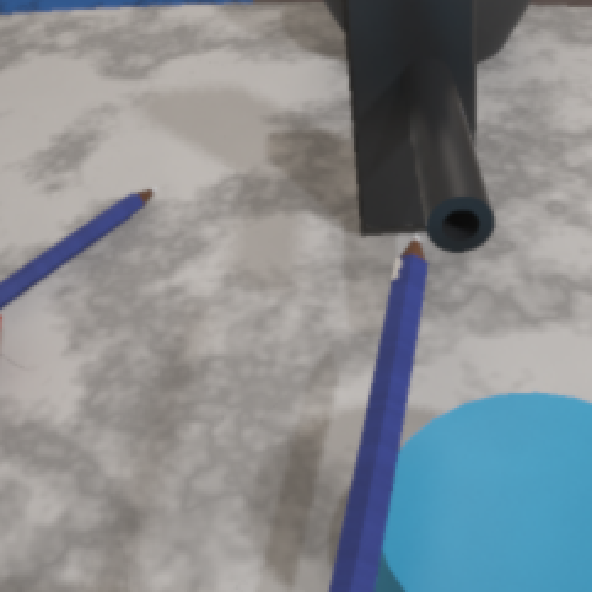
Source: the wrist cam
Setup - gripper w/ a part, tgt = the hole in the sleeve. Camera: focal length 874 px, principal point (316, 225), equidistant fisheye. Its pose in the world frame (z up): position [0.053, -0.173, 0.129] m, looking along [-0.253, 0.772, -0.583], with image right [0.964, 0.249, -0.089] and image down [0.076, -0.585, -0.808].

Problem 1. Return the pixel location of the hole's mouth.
(460, 225)
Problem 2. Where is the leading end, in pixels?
(416, 236)
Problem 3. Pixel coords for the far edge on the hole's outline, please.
(463, 240)
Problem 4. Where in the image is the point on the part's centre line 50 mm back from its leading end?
(380, 441)
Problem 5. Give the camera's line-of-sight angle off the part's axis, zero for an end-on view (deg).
42.0 degrees
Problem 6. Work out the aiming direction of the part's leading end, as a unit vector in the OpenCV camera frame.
[0.19, -0.65, 0.73]
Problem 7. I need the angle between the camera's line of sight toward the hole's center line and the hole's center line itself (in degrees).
36.8 degrees
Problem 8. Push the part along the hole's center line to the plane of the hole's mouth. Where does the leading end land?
(411, 204)
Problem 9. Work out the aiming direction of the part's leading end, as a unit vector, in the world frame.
[-0.05, 1.00, 0.08]
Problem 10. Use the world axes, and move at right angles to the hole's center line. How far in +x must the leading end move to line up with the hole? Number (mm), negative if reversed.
10.2
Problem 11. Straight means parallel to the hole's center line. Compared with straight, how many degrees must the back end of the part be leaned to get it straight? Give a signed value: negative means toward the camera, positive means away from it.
-3.0°
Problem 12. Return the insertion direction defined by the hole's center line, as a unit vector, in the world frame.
[-0.25, 0.97, 0.00]
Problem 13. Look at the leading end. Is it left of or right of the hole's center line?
left
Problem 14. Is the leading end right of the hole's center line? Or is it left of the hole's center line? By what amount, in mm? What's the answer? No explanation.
left, 9.5 mm
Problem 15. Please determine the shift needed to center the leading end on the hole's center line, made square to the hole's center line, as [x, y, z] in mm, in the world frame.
[10.2, 2.6, -6.4]
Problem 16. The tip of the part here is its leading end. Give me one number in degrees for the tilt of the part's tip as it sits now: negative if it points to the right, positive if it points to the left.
-12.2°
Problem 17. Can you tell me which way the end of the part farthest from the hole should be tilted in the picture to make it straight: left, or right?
Right
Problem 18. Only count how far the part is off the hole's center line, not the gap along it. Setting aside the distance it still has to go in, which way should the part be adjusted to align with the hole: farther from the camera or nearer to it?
Farther
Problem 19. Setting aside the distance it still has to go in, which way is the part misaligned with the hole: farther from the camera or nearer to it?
Nearer
